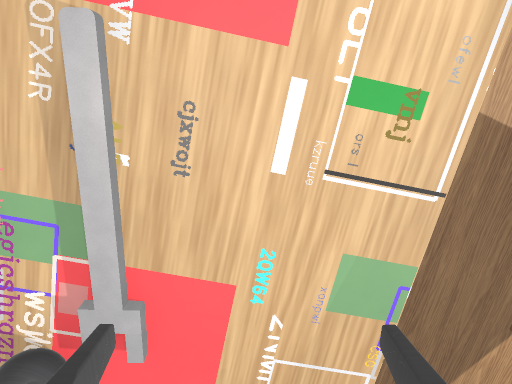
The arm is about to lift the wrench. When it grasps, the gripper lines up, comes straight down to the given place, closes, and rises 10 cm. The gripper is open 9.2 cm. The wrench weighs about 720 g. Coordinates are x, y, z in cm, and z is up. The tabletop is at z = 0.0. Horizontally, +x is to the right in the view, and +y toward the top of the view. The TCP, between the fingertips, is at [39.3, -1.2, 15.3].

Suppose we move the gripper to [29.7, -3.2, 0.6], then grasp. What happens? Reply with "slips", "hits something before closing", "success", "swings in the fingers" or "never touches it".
success

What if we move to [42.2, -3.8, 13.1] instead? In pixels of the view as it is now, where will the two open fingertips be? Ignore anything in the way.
[210, 349] and [423, 350]

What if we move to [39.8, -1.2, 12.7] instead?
[148, 291] and [369, 292]

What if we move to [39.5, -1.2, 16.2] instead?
[109, 353] and [396, 354]

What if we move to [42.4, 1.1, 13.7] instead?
[207, 253] and [453, 254]

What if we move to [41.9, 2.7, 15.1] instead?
[183, 226] and [469, 228]

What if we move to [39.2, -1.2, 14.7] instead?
[118, 322] and [371, 323]

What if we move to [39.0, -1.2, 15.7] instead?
[101, 342] and [376, 343]

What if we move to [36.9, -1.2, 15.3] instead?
[44, 334] and [312, 335]
